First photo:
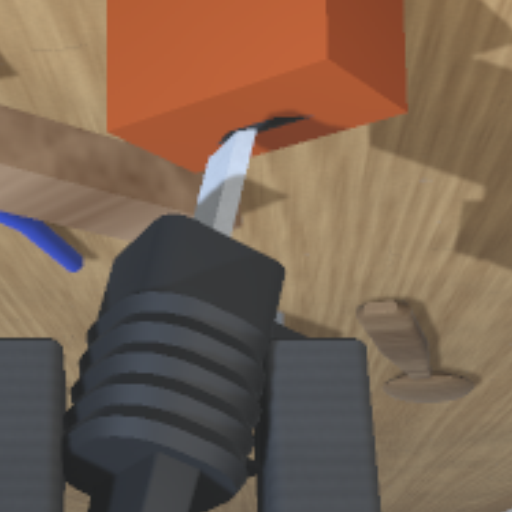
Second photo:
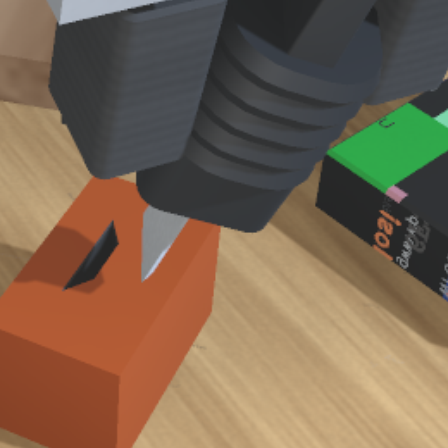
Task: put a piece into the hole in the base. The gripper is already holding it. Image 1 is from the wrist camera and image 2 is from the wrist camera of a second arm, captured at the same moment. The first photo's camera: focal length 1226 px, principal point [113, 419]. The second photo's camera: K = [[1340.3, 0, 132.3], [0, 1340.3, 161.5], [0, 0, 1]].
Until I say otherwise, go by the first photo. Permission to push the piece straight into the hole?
No. Tilt the piece's back end 11.7° right and 17.4° farther from the camera, pivoting on its tip. Twist it 25.7° clockwise, as seen from its back end. Move the piece 3.5 mm right and 5.6 mm farther from the camera. Then push it straight in.
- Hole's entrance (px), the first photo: [258, 127]
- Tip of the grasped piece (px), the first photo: [227, 147]
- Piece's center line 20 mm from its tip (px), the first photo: [190, 296]
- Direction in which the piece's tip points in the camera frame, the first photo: [0.24, -0.88, 0.42]
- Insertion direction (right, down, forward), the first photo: [0.00, -0.99, 0.16]
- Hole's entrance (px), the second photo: [97, 257]
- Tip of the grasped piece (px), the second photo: [147, 250]
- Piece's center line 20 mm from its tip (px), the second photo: [215, 146]
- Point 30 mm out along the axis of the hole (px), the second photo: [102, 58]
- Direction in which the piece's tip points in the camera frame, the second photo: [-0.36, 0.60, 0.72]
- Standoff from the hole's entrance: 4.5 mm
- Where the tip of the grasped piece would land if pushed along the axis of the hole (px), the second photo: [145, 277]
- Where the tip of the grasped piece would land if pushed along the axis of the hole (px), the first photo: [227, 109]

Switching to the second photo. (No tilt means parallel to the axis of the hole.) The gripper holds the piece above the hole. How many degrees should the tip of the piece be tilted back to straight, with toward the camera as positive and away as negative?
+8.5°

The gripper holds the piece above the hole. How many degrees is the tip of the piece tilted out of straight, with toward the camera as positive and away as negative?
-8.5°
